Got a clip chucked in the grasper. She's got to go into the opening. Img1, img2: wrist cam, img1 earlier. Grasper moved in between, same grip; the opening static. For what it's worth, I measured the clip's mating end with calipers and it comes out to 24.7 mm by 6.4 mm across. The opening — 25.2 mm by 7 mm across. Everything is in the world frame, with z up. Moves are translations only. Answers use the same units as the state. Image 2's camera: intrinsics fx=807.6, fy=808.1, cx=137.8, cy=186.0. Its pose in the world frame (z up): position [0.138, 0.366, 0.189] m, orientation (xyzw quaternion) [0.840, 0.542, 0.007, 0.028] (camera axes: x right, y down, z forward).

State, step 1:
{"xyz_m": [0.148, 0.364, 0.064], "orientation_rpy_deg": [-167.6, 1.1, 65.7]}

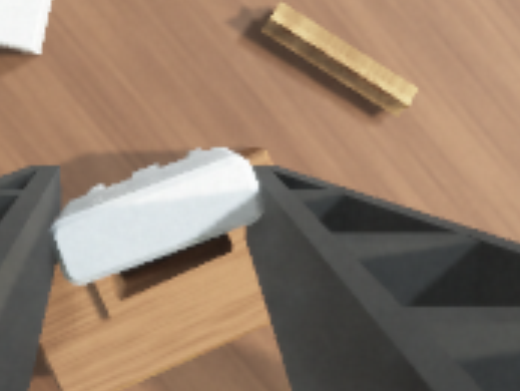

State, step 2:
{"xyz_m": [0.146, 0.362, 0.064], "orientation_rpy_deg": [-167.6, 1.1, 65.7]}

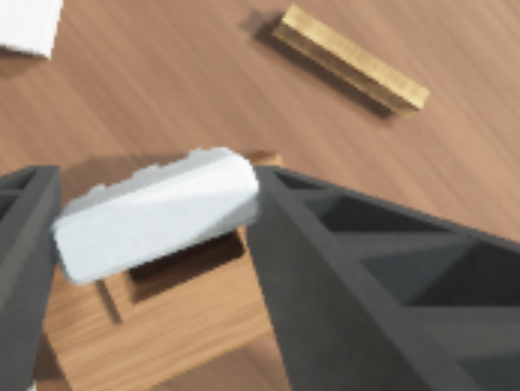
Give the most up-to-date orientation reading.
[-167.6, 1.1, 65.7]
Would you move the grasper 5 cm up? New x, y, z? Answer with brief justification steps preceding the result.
Now at [0.146, 0.362, 0.064]
Move by [0.000, 0.000, 0.050]
x: 0.146 + 0.000 = 0.146
y: 0.362 + 0.000 = 0.362
z: 0.064 + 0.050 = 0.114
Answer: [0.146, 0.362, 0.114]
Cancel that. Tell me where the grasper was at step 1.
[0.148, 0.364, 0.064]
